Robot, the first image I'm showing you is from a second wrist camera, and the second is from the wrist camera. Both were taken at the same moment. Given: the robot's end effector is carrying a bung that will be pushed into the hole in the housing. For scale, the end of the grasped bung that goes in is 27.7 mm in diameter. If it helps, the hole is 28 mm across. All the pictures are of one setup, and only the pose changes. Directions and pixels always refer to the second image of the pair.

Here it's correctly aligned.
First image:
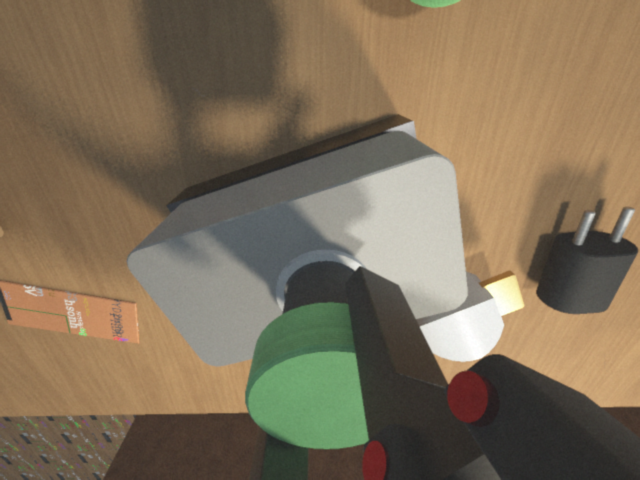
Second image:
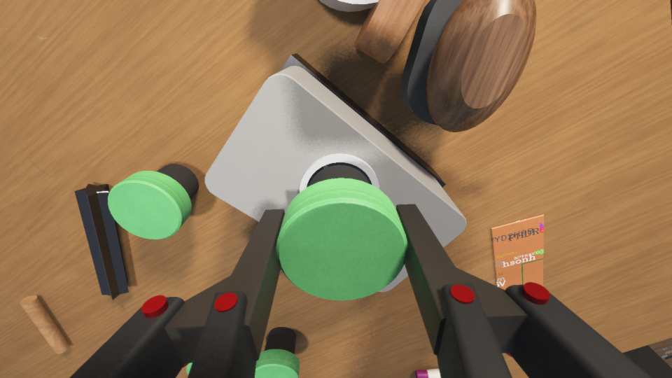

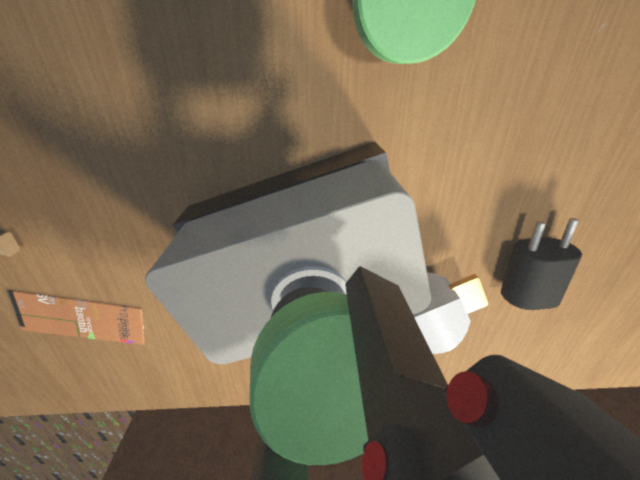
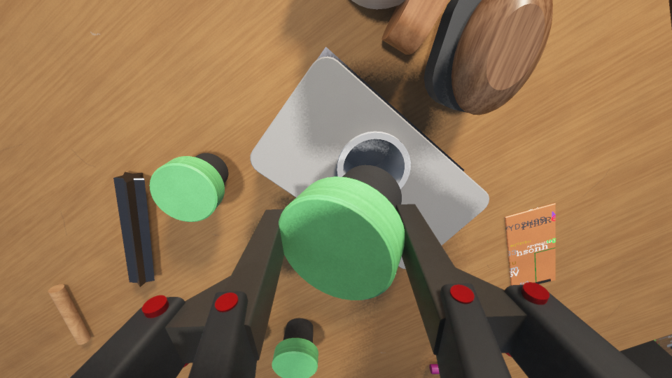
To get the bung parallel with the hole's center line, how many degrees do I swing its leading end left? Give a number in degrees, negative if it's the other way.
24
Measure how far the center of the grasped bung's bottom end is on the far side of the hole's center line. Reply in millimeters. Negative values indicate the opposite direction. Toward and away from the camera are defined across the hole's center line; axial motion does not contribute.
3.5
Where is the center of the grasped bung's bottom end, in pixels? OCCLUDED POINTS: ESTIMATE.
(369, 194)
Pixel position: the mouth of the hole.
(373, 169)

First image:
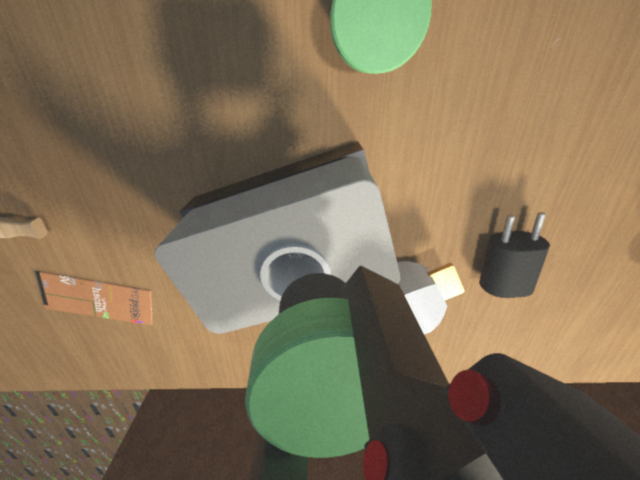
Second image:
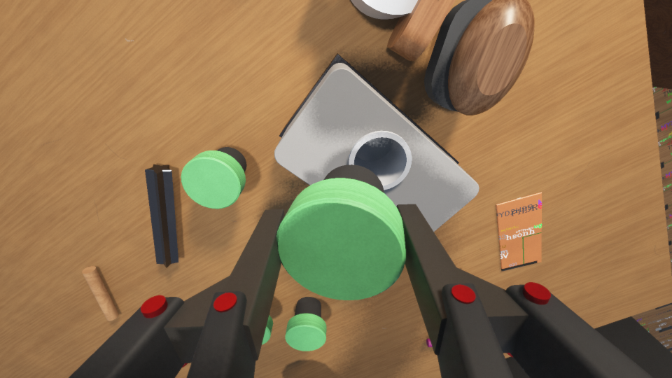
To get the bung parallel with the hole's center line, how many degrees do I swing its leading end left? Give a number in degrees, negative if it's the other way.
9
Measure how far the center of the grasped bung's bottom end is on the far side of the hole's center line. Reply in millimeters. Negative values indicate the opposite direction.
-5.7
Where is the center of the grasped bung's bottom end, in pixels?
(352, 193)
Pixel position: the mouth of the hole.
(380, 162)

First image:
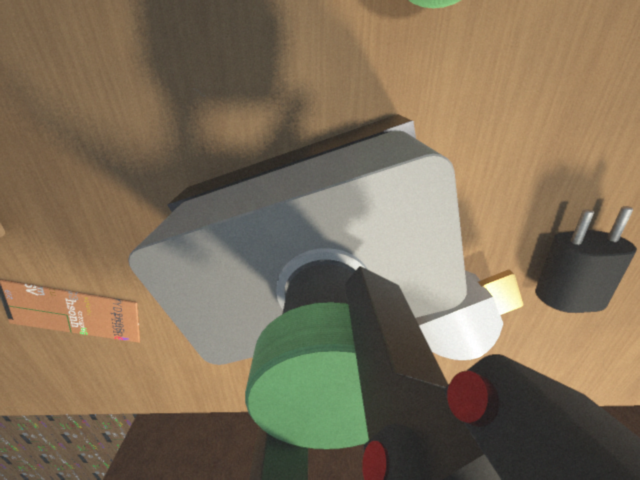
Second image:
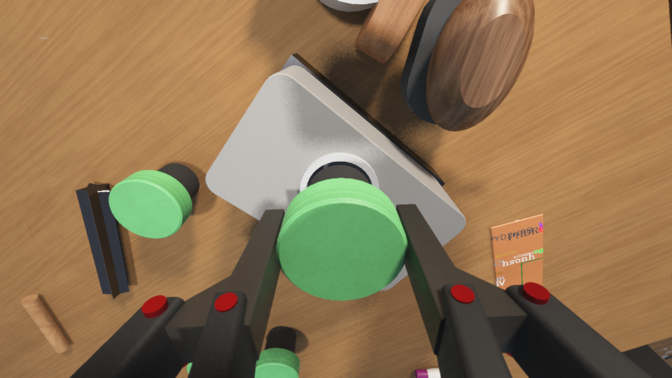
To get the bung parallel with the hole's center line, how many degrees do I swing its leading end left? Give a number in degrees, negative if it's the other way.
0
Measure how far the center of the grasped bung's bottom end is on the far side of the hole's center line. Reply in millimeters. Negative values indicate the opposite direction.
0.1
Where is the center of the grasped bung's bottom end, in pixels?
(339, 194)
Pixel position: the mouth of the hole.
(339, 192)

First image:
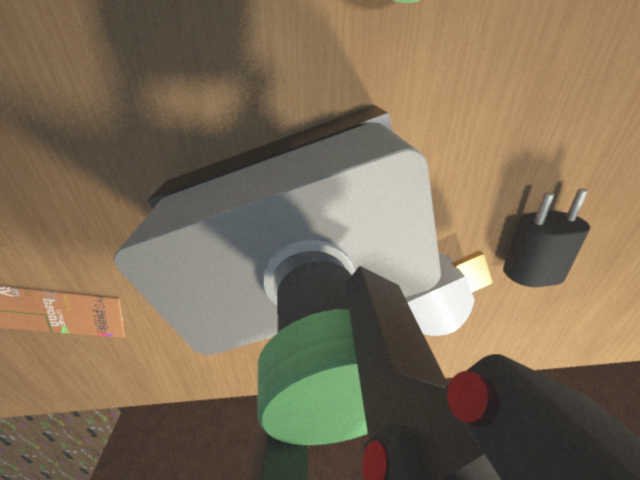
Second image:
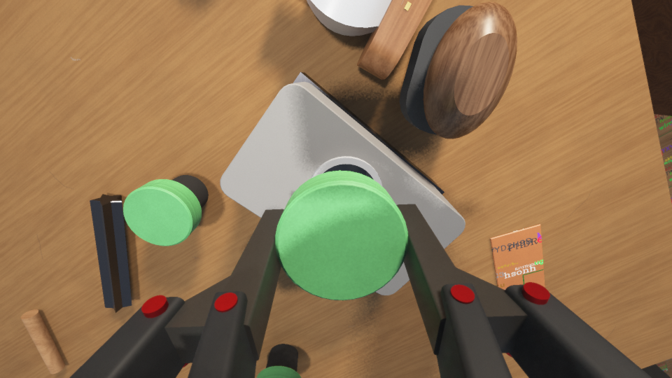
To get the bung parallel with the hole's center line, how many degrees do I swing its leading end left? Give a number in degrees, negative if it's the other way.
-1
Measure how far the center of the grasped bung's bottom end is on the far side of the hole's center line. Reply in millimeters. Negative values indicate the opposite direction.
0.0
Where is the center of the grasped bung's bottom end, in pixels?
(338, 202)
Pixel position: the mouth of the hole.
(345, 193)
